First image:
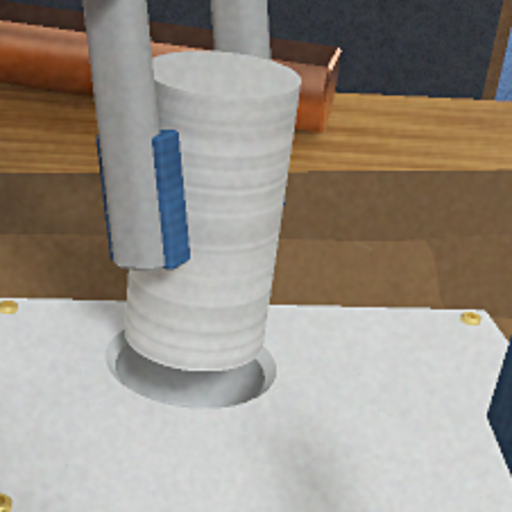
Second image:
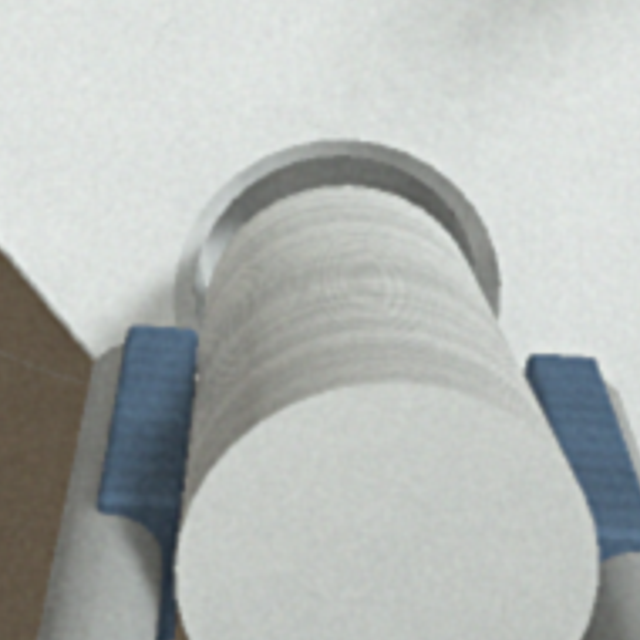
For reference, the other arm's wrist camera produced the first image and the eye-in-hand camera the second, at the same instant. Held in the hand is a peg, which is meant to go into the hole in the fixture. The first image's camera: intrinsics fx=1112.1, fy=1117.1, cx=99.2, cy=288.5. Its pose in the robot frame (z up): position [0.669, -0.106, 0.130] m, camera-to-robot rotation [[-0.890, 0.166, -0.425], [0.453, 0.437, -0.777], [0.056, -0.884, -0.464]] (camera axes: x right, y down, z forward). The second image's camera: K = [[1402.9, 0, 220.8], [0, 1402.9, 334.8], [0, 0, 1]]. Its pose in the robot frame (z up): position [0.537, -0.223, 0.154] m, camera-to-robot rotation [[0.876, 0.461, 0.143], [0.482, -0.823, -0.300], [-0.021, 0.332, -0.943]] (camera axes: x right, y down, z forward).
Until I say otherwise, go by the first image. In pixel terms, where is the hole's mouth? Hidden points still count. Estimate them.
[190, 360]

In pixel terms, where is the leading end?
[193, 334]

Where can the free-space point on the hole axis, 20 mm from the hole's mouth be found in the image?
[201, 266]

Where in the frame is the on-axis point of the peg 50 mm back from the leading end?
[222, 74]

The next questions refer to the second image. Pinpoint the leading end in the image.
[340, 319]

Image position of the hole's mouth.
[336, 300]

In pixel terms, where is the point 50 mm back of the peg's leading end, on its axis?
[385, 576]

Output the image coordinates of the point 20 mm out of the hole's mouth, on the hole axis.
[349, 372]

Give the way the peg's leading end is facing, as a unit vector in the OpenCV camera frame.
[0.02, -0.33, 0.94]

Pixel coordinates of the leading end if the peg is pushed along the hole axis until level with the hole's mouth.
[336, 300]

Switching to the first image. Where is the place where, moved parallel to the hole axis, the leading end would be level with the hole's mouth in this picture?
[190, 360]

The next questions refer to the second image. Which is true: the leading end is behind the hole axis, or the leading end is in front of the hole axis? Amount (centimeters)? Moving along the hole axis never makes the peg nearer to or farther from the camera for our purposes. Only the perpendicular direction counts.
0.00 cm

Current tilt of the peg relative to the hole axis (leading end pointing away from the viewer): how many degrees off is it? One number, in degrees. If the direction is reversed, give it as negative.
0

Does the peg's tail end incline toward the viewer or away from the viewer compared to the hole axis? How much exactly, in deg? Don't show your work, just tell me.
0 deg

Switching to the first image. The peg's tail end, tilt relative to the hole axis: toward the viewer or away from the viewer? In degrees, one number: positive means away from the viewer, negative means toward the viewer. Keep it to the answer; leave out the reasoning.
0
